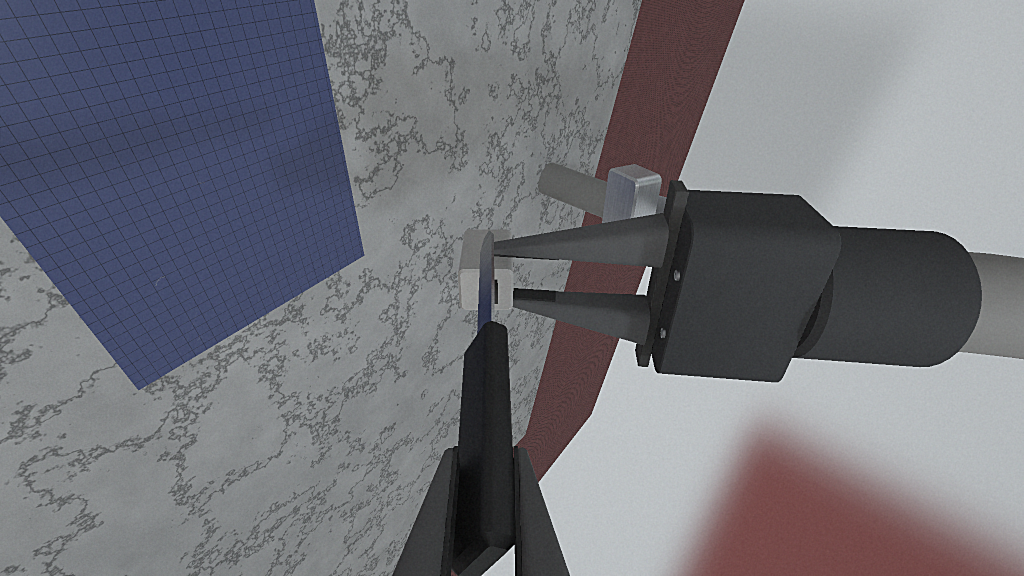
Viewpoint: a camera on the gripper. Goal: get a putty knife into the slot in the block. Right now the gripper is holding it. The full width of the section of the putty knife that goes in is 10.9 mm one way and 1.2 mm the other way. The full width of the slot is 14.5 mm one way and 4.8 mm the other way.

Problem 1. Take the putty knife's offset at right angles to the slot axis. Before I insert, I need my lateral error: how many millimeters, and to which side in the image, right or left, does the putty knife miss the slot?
4 mm, left

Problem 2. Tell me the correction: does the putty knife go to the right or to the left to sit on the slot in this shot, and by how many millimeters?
To the right, 4 millimeters

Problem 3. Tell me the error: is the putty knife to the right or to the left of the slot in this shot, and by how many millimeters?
To the left, 4 millimeters

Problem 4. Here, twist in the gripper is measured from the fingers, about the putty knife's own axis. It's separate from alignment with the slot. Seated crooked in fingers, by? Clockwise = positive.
+29°

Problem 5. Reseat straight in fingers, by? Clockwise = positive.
-29°

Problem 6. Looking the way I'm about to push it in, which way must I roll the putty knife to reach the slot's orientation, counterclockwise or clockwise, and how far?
Counterclockwise, 29°.

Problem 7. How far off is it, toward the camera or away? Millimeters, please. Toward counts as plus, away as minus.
+32 mm

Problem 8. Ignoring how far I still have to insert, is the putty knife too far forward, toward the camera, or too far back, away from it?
It's too far forward.

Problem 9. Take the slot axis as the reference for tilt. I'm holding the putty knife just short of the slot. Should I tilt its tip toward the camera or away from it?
Away from the camera.

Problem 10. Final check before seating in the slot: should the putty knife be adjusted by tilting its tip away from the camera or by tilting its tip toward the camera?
It should be adjusted by tilting its tip 2° away from the camera.

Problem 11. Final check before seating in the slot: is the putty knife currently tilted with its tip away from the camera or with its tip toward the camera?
It is tilted with its tip 2° toward the camera.
